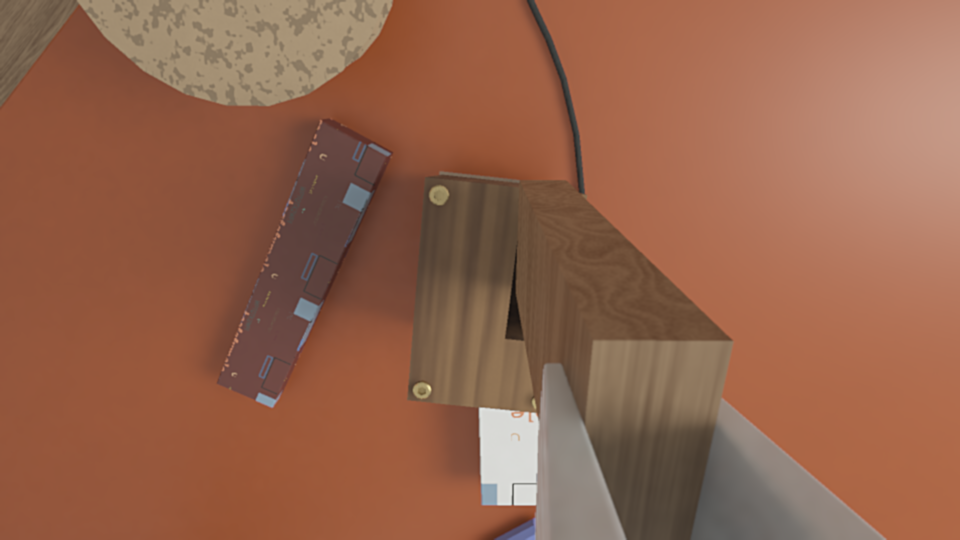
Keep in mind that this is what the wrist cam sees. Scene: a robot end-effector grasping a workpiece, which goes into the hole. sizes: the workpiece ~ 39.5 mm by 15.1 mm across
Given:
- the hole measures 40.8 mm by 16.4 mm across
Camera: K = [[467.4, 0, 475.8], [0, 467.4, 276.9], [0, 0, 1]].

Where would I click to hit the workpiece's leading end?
[539, 238]
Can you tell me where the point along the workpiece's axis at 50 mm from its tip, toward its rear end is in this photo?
[563, 295]
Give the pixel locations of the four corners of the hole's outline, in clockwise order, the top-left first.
[518, 230], [564, 235], [548, 343], [504, 339]
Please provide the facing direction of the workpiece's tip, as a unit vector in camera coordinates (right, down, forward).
[0.01, -0.35, 0.93]
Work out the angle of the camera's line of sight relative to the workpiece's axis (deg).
17°
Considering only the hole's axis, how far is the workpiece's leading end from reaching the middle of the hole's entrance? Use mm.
6.2 mm
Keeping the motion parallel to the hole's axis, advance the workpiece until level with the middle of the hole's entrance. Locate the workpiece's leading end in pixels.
[537, 235]
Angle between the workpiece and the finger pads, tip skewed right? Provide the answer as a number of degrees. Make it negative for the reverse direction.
1
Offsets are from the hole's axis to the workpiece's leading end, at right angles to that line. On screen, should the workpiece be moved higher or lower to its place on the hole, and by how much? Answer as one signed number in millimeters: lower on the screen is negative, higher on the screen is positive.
-19.2 mm
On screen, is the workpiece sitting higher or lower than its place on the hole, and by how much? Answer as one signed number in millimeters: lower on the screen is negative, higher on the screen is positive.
+19.2 mm
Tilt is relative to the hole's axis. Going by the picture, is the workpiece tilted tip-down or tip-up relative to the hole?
tip-up
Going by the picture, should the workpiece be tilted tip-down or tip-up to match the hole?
tip-down
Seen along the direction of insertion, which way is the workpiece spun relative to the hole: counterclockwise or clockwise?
It's spun counterclockwise.
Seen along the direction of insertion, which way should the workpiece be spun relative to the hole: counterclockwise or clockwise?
It should be spun clockwise.
